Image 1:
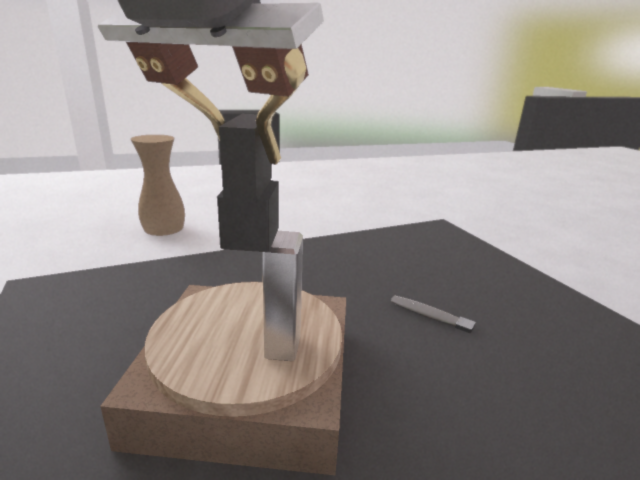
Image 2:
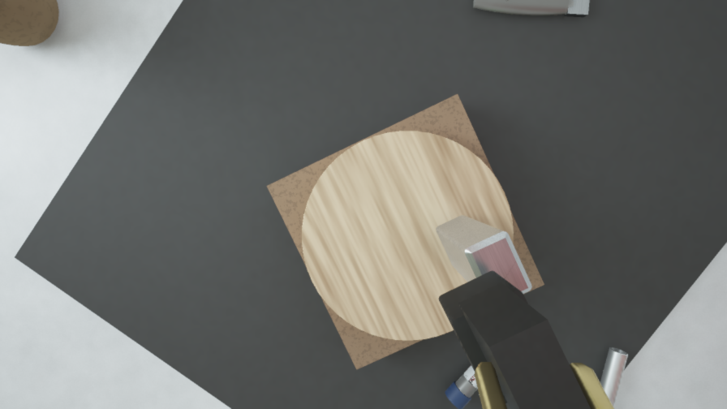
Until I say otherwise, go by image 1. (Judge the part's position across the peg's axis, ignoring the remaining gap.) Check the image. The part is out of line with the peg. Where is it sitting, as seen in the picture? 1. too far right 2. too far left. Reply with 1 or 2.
2

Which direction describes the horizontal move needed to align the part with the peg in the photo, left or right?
Right

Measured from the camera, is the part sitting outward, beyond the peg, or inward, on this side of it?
Inward

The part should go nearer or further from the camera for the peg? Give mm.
Further, 9 mm.

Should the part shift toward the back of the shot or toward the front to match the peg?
Toward the back

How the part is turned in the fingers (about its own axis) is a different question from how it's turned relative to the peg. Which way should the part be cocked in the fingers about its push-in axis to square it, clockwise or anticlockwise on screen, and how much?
clockwise, 27°

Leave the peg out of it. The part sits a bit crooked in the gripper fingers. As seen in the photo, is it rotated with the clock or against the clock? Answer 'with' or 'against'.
against
